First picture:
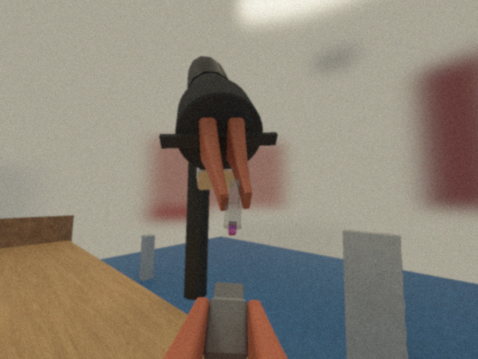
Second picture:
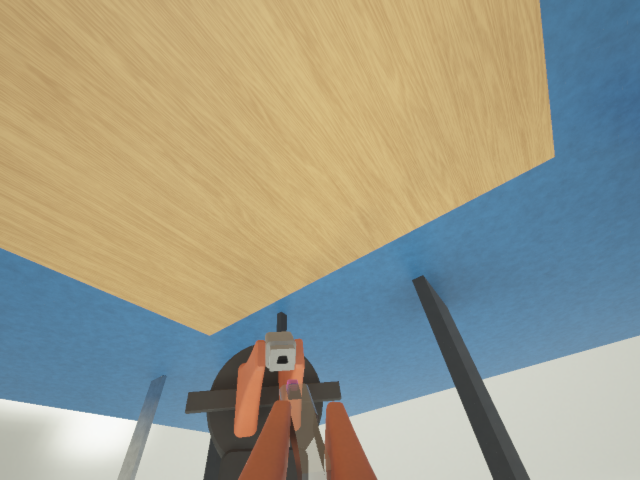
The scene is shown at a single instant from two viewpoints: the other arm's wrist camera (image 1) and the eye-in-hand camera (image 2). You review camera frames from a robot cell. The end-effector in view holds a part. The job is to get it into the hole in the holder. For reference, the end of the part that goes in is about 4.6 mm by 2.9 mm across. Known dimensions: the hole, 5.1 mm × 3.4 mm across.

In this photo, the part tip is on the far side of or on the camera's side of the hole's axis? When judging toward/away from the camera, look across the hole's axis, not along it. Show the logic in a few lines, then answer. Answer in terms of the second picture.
The second picture: tip at [292, 383], hole at [282, 359]
The first picture: tip at [232, 234], hole at [228, 288]
Let g be the gap along the axis, d the offset away from the second picture's camera, and s the offset to the right in the second picture
s ≈ 1.2 mm
In the second picture it looks 8.6 mm out along the axis: 0.38 g + 0.93 d - 0.01 s = 8.6
In the first picture it looks 26.3 mm out along the axis: 0.92 g + 0.37 d - 0.13 s = 26.3
Solving: g = 30.0 mm, d = -3.0 mm
Final answer: camera's side
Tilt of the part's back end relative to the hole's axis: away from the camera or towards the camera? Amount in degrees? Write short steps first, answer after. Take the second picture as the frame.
Tip at [292, 383]
30 mm back along its center line: [307, 444]
If it were straight, that would be at [308, 438]
The difference has a component of 5.4 px away from the camera
At about 3.83 px/mm, that's 5.4 / 3.83 = 1.4 mm
Its back end leans asin(1.4 / 30) = 3° that way, so its tip points towards the camera
Final answer: away, 3°
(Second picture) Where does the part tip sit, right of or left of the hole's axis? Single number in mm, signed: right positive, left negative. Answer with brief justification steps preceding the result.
Tip at [292, 383], hole at [282, 359]
Gap along the axis ≈ 29.9 mm
Pushed straight in, it lands at [283, 353]
Its miss has a component of 2.5 px right
Scale that way ≈ 2.2 px/mm
Offset = 2.5 / 2.2 = 1.1 mm
Final answer: +1.1
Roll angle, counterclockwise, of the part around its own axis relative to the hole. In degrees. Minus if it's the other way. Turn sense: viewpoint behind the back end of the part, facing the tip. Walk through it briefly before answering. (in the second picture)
Across its tip, its midline runs from [286, 383] to [298, 382]
Matched to the hole, that would run from [286, 383] to [298, 382]
So it's rolled about 0°
Final answer: 0
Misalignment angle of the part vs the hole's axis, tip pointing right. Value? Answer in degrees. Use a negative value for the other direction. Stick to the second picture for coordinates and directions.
+1
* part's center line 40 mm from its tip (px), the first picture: [234, 184]
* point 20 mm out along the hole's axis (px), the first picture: [231, 246]
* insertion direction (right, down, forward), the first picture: [-0.02, 0.63, -0.78]
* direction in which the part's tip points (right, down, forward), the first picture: [-0.01, 0.67, -0.75]
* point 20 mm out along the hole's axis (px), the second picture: [287, 379]
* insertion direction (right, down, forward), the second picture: [-0.24, 0.04, 0.97]
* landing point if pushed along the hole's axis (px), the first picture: [229, 291]
